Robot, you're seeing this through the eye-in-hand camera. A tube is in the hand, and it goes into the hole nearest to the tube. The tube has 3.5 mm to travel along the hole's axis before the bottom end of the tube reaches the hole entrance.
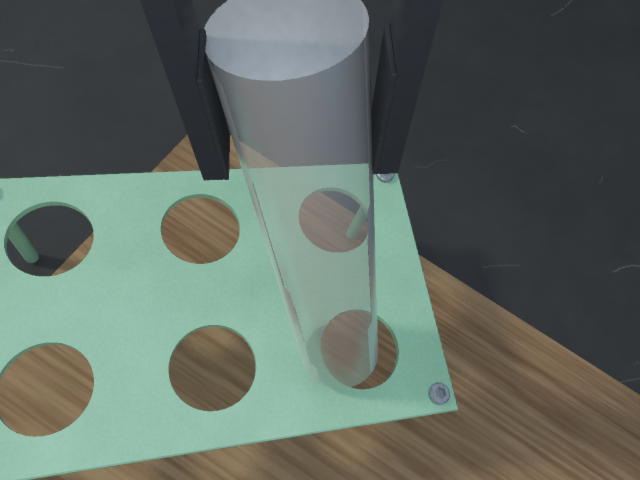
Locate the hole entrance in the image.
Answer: (360, 348)
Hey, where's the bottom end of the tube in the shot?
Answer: (340, 353)
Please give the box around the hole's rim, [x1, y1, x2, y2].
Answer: [320, 309, 398, 389]
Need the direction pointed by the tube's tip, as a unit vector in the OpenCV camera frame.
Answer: [0.10, 0.57, 0.81]
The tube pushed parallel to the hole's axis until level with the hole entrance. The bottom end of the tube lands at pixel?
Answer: (337, 355)
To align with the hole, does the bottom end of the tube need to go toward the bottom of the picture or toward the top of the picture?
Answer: Up
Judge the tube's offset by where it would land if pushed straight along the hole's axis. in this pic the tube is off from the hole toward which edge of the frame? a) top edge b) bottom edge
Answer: b
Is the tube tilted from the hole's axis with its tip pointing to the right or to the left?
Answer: Right
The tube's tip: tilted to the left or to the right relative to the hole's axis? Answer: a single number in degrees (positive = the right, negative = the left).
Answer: +16
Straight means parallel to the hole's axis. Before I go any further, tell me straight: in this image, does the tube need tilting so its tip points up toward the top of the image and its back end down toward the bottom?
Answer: Yes
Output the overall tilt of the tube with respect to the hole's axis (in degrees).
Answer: 19
